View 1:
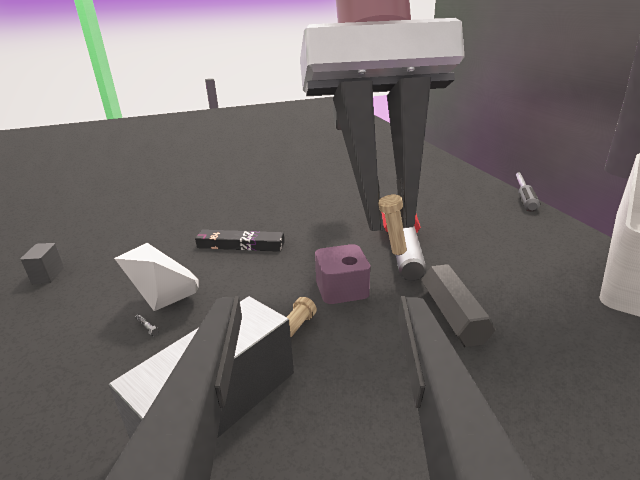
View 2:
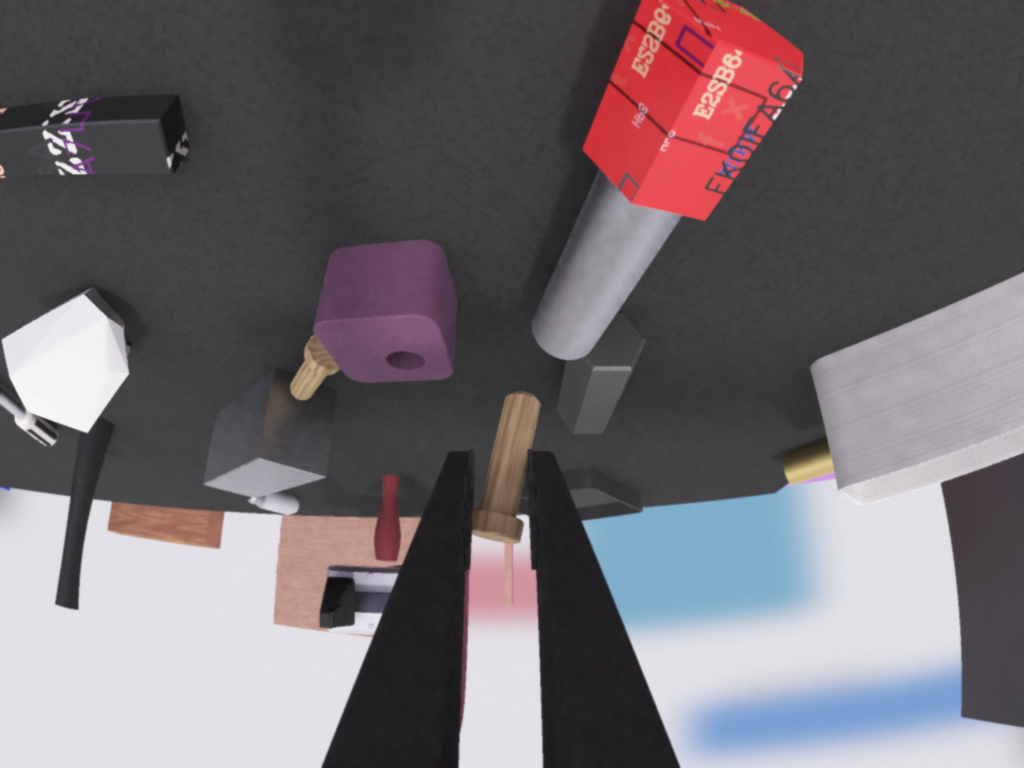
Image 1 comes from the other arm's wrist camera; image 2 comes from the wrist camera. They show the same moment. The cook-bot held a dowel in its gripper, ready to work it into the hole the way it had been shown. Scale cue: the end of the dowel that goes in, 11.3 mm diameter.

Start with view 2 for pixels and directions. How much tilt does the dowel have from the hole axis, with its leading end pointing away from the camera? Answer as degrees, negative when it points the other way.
-1
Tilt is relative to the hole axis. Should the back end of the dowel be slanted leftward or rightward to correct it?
It should be slanted rightward.
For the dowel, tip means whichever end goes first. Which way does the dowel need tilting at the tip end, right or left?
Left
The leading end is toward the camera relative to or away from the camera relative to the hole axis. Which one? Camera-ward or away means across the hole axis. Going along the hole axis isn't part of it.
away
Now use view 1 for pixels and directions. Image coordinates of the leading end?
(399, 252)
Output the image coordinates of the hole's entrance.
(349, 260)
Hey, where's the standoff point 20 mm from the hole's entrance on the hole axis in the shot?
(349, 238)
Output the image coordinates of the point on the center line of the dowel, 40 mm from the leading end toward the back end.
(391, 206)
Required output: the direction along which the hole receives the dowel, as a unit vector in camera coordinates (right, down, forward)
[0.03, 0.87, 0.49]
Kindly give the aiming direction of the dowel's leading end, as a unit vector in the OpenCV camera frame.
[0.25, 0.83, 0.51]
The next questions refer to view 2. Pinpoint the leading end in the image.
(524, 396)
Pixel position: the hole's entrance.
(405, 360)
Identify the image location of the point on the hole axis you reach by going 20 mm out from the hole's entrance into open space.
(400, 420)
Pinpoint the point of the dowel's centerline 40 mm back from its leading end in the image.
(496, 518)
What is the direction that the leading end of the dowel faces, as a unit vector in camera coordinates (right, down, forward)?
[0.22, -0.88, 0.42]
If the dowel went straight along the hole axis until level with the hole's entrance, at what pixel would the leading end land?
(523, 372)
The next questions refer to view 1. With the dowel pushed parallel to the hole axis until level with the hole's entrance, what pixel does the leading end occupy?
(399, 261)
